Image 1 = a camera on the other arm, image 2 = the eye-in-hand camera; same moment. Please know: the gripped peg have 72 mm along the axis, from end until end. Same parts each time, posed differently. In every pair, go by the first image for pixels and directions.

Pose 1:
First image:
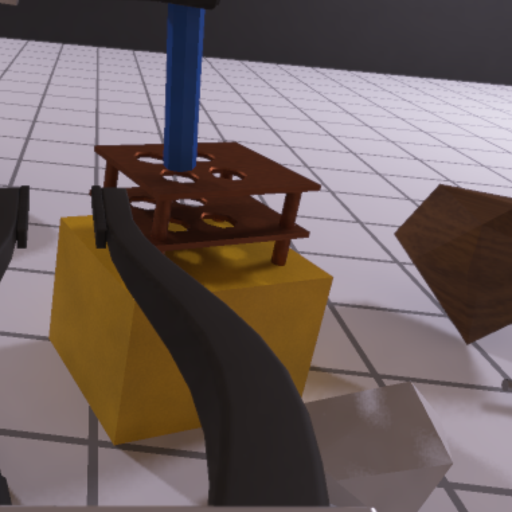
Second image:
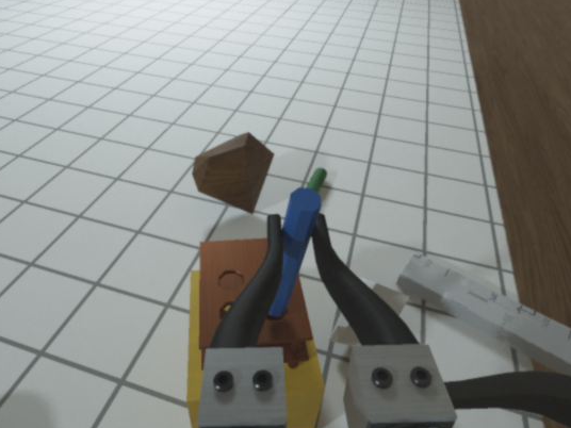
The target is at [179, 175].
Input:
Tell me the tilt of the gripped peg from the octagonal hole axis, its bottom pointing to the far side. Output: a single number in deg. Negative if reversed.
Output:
8.2
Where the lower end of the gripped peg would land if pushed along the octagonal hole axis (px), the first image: [177, 175]

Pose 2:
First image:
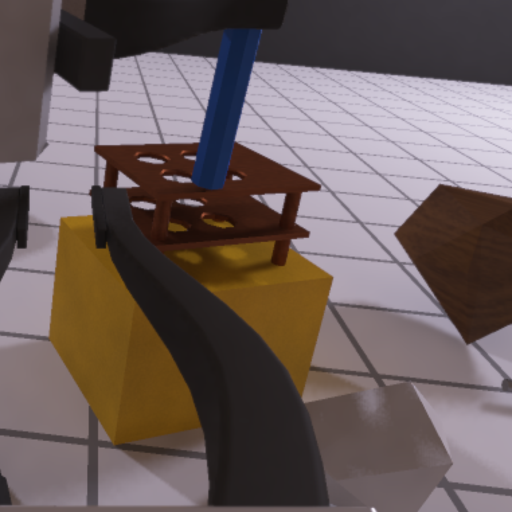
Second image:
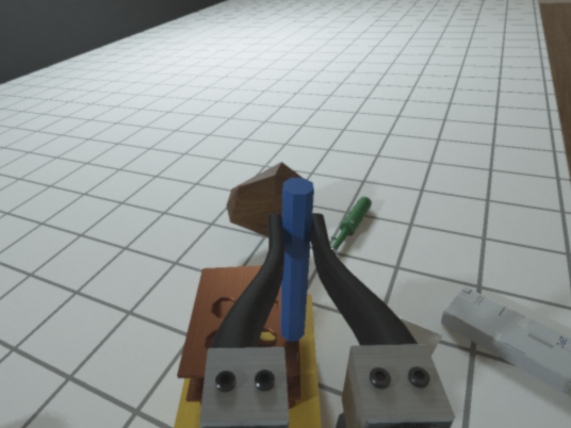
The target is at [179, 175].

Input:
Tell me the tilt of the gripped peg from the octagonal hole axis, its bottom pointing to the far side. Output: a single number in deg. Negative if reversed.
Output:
4.9
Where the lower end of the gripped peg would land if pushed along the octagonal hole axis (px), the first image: [206, 189]

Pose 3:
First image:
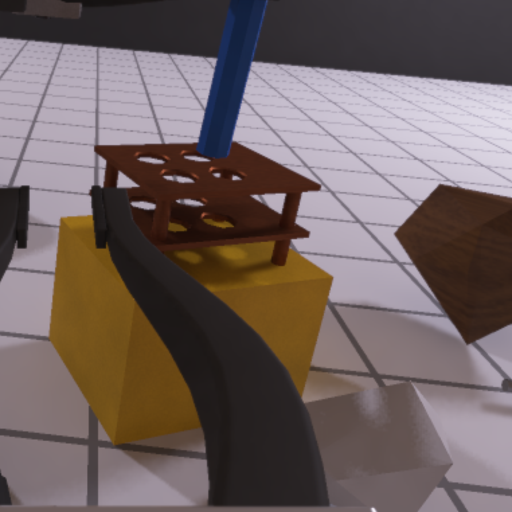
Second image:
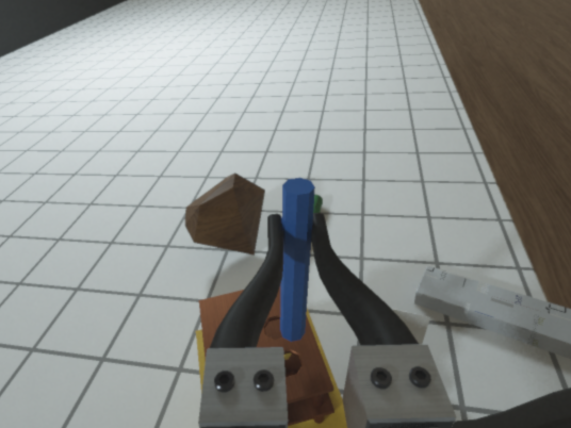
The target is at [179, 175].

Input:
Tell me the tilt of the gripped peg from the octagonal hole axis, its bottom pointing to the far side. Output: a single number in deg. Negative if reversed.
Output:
4.9
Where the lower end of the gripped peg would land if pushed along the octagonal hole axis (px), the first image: [207, 179]
